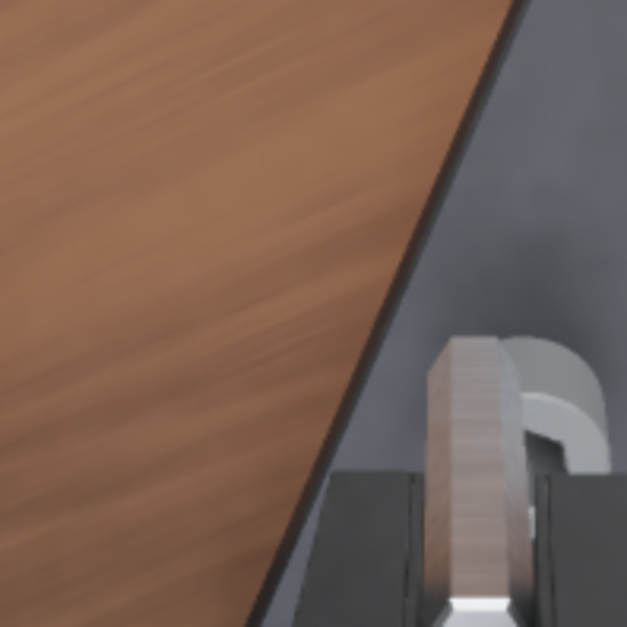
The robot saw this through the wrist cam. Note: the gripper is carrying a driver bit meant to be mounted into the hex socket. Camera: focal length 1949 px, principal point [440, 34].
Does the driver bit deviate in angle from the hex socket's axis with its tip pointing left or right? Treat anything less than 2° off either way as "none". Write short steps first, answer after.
Tip at [474, 370]
30 mm back along its center line: [478, 572]
If it were straight, that would be at [471, 570]
The difference has a component of 6.7 px right
At about 13.5 px/mm, that's 6.7 / 13.5 = 0.5 mm
Its rear end leans asin(0.5 / 30) = 1° that way, so its tip points left
Answer: none
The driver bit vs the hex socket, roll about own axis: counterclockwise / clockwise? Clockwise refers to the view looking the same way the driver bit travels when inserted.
counterclockwise
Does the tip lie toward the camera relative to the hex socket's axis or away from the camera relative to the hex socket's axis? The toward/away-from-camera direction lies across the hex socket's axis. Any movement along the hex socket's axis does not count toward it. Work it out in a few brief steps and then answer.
Tip at [474, 370], hex socket at [525, 469]
Gap along the axis ≈ 1.5 mm
Pushed straight in, it lands at [474, 362]
Its miss has a component of 108.0 px toward the camera
Scale that way ≈ 9.73 px/mm
Offset = 108.0 / 9.73 = 11.1 mm
Answer: toward
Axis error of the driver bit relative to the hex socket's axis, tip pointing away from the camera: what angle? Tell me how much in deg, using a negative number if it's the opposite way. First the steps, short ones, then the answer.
If it were straight, the driver bit would be seen about 29° from end-on
It's seen about 30° from end-on
Its rear end leans 30 - 29 = 1° away from the camera, so its tip points toward the camera
Answer: -1
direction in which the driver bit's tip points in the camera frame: [0.01, -0.34, 0.94]
